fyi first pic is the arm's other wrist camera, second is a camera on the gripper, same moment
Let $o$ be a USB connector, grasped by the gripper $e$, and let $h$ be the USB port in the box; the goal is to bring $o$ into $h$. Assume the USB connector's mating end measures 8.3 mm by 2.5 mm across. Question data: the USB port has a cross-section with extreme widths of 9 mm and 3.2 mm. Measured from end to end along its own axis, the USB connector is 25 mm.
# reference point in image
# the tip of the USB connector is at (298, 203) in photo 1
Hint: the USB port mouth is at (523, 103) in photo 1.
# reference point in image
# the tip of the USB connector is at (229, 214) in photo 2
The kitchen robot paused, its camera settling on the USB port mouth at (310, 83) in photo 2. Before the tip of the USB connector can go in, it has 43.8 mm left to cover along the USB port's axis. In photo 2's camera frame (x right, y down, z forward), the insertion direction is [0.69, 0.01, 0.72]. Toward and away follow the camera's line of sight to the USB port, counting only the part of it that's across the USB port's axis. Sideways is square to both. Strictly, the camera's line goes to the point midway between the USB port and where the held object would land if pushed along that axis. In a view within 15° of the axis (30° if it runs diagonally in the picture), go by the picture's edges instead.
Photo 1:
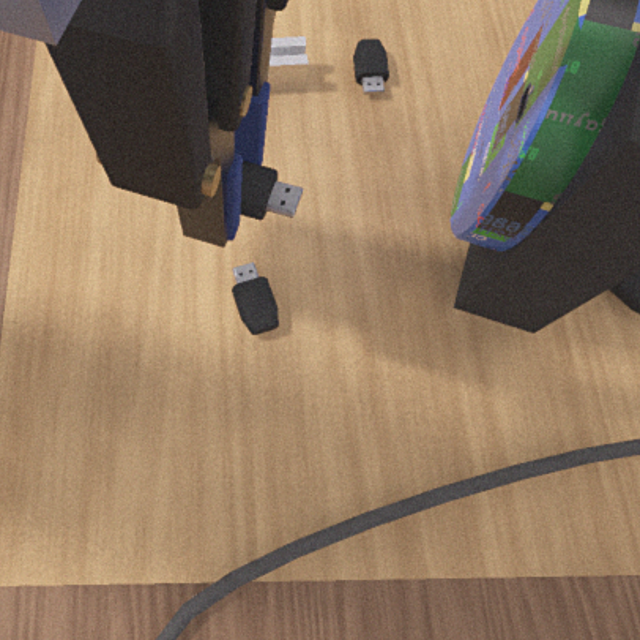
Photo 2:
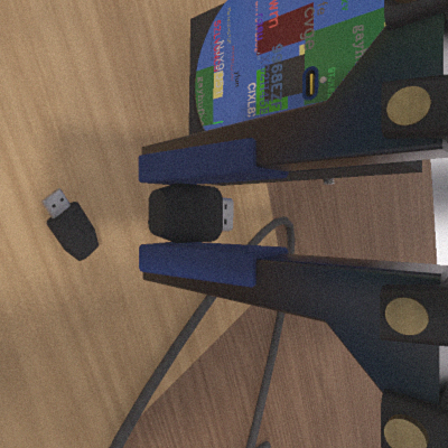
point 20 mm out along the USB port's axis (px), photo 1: (443, 82)
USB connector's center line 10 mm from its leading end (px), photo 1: (258, 192)
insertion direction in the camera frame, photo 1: [0.94, 0.32, -0.15]
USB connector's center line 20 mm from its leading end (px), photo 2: (172, 212)
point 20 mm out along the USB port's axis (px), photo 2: (281, 64)
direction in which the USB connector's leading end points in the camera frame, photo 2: [0.72, 0.00, 0.69]
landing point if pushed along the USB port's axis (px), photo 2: (305, 217)
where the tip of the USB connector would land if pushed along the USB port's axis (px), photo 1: (484, 259)

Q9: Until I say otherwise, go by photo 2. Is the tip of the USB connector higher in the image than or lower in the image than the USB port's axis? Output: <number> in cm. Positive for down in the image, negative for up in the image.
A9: 4.14

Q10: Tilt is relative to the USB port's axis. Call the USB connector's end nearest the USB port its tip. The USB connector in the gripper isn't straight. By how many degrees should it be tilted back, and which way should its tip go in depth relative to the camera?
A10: 2°, tip away from the camera

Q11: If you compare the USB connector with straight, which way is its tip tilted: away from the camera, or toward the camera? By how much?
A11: Toward the camera, 2 degrees

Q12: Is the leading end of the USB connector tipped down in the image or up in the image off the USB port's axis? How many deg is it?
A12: up, 1°
